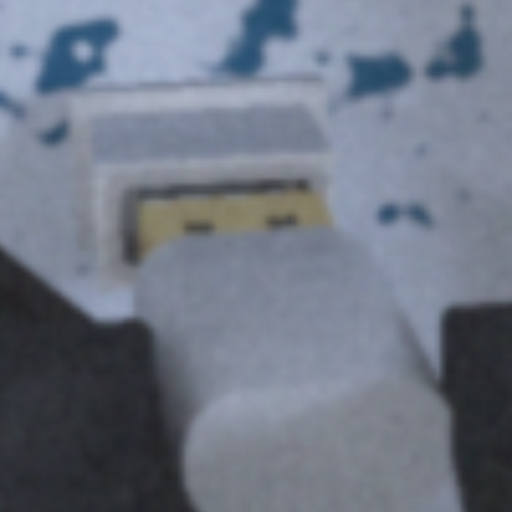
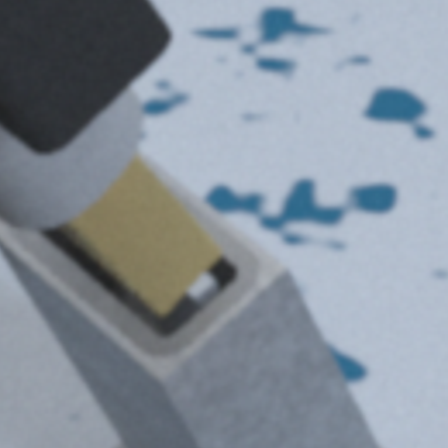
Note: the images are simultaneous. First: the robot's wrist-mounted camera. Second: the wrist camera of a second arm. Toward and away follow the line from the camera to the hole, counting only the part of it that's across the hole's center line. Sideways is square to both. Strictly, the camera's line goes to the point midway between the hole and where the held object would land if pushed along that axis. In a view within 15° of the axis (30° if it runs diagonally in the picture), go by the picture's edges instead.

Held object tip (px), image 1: (229, 228)
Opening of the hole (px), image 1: (216, 221)
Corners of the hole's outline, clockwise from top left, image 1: (118, 188), (310, 177), (313, 254), (123, 265)
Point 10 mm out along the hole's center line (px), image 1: (224, 249)
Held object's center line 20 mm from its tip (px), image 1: (274, 340)
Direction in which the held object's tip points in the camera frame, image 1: [-0.15, -0.34, 0.93]
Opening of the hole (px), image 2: (131, 246)
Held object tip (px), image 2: (122, 223)
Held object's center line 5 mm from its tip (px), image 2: (80, 178)
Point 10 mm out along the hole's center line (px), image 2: (62, 126)
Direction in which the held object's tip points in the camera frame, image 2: [0.28, 0.52, 0.81]
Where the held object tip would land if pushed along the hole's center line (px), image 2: (139, 252)
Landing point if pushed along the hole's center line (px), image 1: (227, 221)

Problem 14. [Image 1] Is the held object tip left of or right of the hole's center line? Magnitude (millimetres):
0.7 mm right

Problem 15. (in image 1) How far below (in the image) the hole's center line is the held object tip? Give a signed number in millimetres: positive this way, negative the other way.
0.0

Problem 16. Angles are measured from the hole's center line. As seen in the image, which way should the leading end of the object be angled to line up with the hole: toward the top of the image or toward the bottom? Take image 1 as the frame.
bottom

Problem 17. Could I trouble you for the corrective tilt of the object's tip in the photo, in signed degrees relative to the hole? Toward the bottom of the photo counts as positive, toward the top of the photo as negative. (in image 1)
+9°

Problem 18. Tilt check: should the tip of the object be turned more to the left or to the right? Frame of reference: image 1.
right

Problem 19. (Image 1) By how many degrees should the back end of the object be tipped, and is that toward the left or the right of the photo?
5°, toward the left.

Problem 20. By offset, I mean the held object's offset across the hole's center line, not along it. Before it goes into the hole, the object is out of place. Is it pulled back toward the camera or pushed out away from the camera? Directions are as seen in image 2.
Pulled back

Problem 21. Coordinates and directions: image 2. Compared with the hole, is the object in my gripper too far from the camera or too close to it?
It's too close to the camera.
